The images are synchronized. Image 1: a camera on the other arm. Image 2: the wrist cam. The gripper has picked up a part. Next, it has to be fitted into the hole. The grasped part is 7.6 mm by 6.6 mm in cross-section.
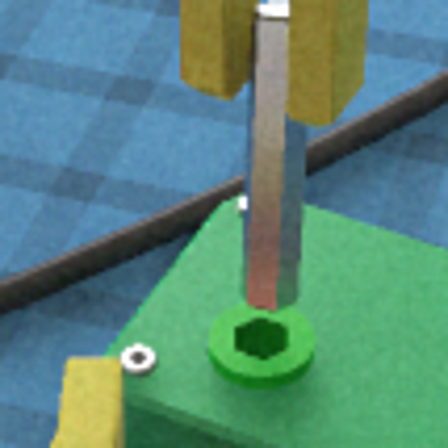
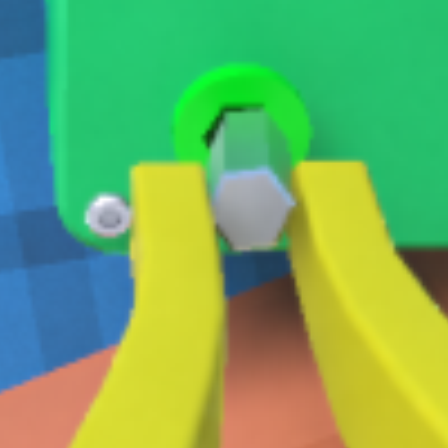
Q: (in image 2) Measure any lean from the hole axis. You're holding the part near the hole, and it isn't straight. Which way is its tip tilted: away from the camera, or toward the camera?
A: away
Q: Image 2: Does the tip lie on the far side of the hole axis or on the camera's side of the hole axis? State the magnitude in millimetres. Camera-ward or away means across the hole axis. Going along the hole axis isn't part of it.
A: 1.7 mm to the camera's side
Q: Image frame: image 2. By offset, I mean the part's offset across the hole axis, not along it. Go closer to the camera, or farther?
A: Farther.
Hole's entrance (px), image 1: (261, 338)
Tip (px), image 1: (269, 300)
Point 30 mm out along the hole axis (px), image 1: (265, 152)
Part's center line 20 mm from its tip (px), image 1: (276, 150)
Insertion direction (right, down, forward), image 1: [0.02, 0.66, 0.75]
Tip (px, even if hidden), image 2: (249, 143)
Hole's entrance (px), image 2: (242, 137)
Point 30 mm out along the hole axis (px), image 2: (279, 283)
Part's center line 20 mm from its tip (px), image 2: (249, 176)
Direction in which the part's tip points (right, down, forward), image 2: [0.10, -0.22, 0.97]
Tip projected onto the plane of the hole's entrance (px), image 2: (243, 121)
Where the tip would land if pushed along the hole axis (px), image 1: (268, 329)
